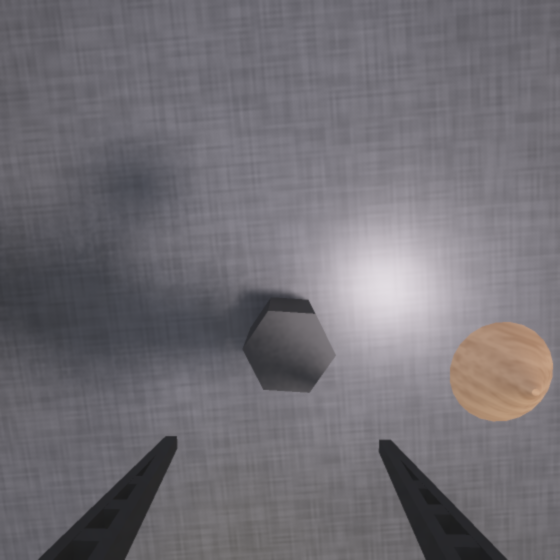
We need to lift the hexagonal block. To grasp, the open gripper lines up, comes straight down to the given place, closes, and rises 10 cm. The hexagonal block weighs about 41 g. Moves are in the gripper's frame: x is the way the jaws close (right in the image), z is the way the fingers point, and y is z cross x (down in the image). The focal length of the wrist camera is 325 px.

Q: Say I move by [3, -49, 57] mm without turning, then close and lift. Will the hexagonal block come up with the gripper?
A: No

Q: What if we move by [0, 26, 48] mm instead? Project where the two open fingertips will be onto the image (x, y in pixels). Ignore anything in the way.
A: [208, 433] and [347, 435]

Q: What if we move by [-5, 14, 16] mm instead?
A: [177, 449] and [351, 452]

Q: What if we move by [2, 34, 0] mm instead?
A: [184, 532] and [380, 535]

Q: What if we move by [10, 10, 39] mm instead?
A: [224, 412] and [373, 414]

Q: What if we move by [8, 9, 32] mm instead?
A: [217, 417] and [373, 419]

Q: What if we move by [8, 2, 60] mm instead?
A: [227, 377] and [359, 379]
